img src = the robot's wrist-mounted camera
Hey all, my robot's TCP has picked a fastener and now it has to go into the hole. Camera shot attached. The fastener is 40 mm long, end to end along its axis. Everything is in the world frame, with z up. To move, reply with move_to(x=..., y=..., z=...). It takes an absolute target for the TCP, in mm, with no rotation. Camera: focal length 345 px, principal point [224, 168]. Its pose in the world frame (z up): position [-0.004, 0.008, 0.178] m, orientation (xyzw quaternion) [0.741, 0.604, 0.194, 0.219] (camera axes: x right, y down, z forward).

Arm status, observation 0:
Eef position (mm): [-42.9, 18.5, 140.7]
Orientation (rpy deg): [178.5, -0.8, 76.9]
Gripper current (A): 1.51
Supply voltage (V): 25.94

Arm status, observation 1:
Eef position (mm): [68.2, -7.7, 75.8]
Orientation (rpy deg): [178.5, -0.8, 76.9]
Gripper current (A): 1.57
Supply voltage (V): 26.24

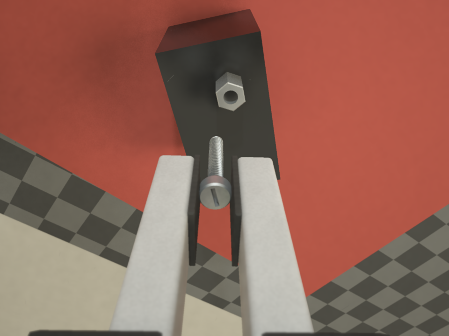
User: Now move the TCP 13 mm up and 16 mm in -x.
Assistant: move_to(x=52.2, y=-7.7, z=88.8)
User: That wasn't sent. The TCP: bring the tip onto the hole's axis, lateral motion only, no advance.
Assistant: move_to(x=52.0, y=2.0, z=75.8)
